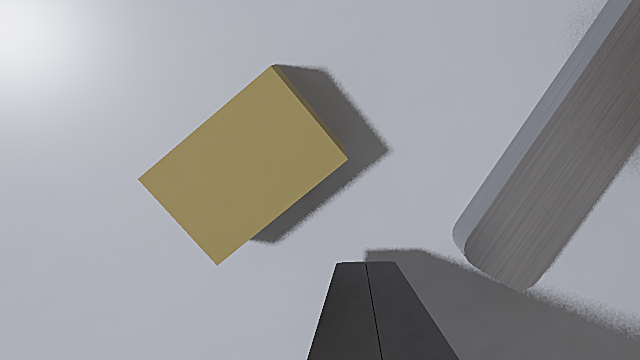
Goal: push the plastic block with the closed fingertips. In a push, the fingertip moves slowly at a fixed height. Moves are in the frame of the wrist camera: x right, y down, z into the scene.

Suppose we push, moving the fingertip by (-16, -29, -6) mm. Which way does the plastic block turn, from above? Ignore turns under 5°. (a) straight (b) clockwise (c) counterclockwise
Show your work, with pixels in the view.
The push goes from (364, 276) to (284, 133).
In the view, it goes mostly up.
The center of mass is at (247, 160).
The push's line passes right of the center of mass.
Pushing up, right of the center of mass, turns it counterclockwise.
Answer: c
